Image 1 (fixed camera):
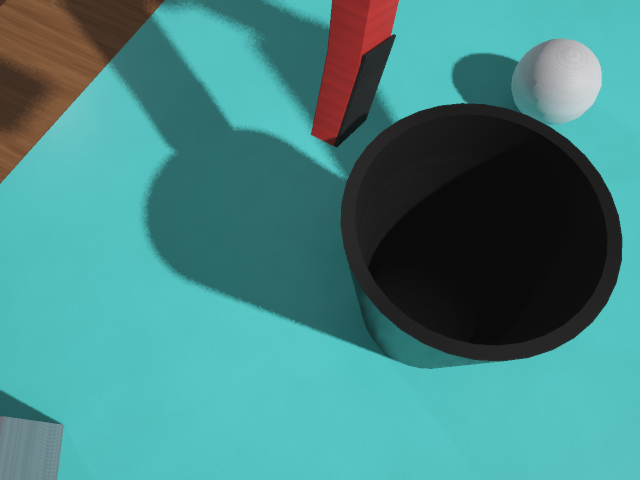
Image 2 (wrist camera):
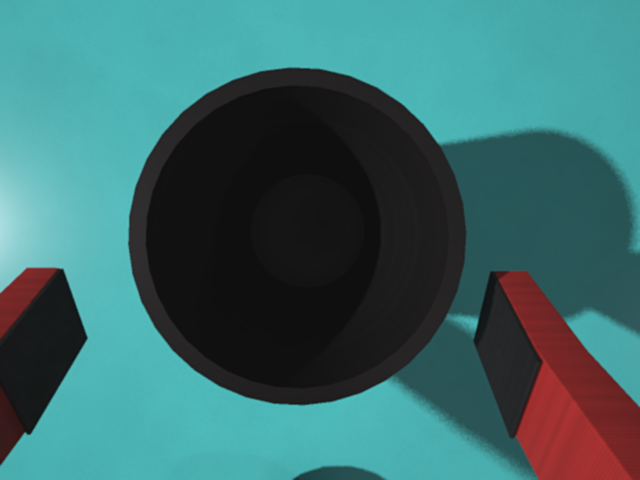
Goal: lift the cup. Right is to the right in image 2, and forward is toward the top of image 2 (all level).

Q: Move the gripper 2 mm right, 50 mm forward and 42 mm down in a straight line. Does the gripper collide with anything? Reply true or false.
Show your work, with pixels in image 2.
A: Path of the gripper's tip: [278, 306] to [296, 131]
Height above the table: 58 mm to 15 mm
Nothing is in the way.
Answer: false
